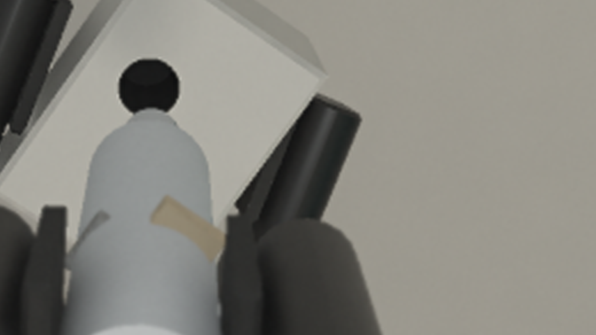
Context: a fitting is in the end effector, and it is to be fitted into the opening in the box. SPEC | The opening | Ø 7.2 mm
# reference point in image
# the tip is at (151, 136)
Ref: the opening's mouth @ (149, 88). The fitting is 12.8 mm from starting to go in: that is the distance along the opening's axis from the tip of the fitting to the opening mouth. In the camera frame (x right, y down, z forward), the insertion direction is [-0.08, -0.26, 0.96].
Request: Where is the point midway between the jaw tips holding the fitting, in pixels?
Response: (142, 305)
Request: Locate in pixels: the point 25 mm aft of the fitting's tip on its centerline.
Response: (147, 208)
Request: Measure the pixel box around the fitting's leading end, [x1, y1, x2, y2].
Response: [122, 108, 180, 164]
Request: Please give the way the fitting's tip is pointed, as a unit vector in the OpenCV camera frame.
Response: [-0.04, -0.26, 0.97]
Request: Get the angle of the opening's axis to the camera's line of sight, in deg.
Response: 14°
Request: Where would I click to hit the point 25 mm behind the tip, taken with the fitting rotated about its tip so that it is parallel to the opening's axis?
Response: (156, 210)
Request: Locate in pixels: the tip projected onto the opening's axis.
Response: (151, 117)
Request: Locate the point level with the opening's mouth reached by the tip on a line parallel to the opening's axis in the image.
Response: (149, 105)
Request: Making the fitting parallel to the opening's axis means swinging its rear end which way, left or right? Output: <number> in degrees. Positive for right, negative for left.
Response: +2
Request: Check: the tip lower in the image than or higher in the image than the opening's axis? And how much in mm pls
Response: Lower, 2 mm
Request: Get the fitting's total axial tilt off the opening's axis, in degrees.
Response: 2°
